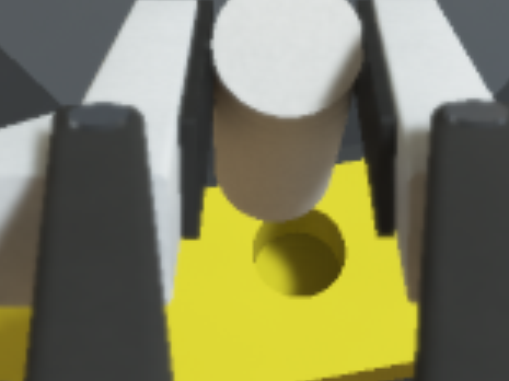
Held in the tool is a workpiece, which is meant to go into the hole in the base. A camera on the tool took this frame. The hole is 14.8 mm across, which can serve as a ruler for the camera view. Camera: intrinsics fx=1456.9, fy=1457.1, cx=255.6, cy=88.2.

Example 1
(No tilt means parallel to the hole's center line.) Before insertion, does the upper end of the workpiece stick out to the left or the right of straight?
right

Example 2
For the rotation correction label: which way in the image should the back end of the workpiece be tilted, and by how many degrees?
Left, 2°

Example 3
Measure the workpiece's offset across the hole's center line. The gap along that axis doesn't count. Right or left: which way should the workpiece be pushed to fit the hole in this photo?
It should be pushed to the right.

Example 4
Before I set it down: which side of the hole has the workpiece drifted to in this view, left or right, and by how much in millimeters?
Left, 4 millimeters

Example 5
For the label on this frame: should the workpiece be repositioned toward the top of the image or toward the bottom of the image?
Top

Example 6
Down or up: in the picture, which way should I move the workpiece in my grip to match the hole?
up

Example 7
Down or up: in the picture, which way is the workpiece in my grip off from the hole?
down
